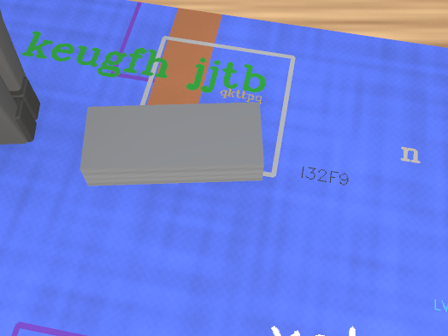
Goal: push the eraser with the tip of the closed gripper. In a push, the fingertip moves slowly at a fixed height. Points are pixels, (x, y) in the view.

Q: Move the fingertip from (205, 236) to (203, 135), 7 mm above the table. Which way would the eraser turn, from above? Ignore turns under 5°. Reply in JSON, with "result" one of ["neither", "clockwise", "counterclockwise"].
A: {"result": "counterclockwise"}
